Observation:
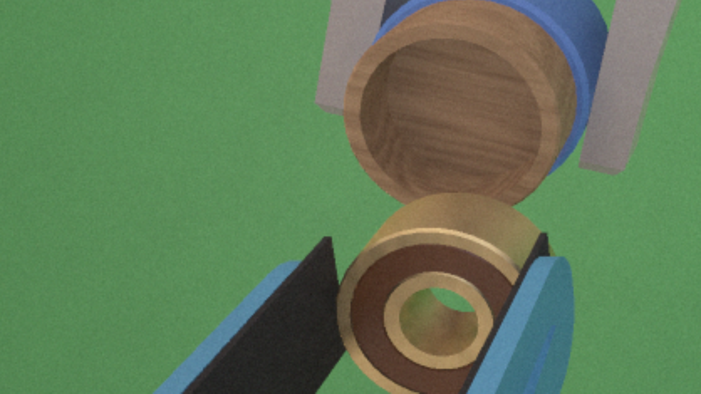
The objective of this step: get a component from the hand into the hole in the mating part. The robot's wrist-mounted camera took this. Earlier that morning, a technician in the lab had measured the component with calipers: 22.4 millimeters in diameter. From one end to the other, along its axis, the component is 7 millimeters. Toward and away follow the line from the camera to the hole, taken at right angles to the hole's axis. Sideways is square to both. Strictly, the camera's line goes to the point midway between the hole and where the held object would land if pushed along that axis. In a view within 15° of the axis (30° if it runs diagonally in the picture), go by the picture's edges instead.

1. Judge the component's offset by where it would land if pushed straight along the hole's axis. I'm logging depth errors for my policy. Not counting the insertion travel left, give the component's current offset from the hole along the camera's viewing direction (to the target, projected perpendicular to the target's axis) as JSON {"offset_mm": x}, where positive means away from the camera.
{"offset_mm": 7.5}
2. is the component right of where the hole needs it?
yes
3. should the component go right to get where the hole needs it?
no
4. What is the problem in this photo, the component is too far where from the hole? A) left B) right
B
